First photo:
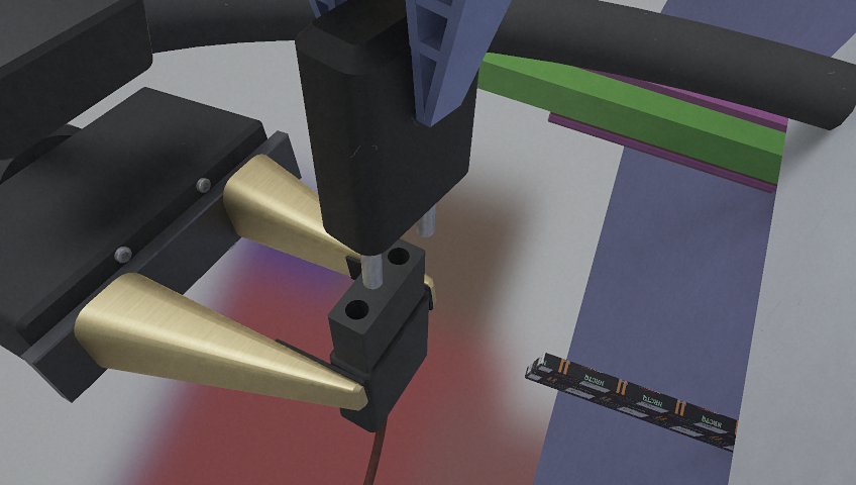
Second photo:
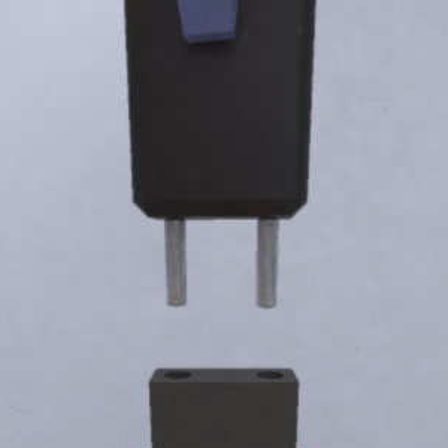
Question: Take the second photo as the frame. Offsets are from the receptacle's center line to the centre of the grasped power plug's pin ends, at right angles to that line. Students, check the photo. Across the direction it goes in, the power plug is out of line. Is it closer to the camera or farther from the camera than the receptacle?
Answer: Farther

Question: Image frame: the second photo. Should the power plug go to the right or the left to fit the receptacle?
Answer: It should go to the right.
